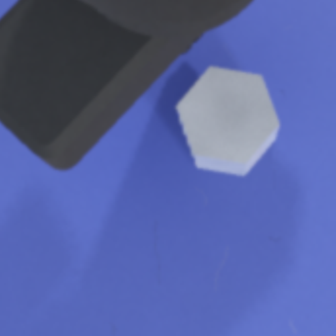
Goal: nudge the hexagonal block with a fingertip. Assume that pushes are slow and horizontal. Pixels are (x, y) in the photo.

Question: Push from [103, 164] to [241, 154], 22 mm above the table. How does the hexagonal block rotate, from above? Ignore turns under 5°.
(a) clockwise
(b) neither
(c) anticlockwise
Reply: c
